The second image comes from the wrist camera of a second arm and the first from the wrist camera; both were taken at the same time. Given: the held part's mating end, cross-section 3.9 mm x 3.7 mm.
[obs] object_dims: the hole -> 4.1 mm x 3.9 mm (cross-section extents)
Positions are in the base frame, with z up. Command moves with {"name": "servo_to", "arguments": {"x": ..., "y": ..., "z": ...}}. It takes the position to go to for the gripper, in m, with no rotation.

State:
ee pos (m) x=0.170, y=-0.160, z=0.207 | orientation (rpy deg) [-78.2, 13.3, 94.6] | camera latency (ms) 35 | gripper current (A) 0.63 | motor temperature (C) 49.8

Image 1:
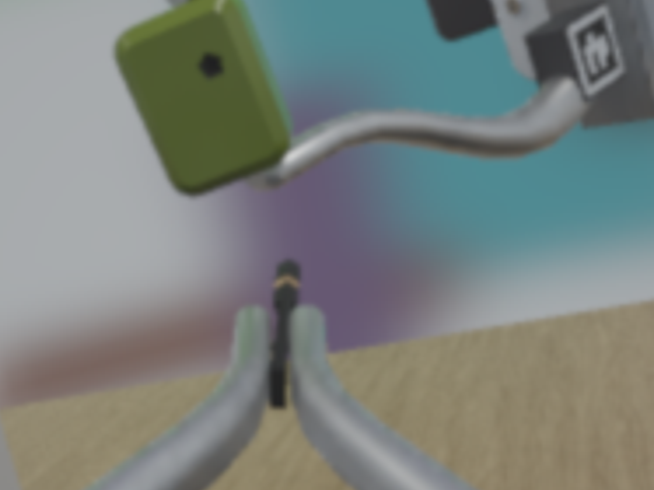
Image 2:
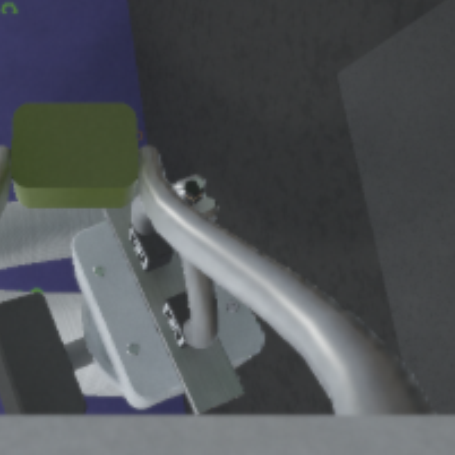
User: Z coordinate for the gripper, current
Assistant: 0.207 m
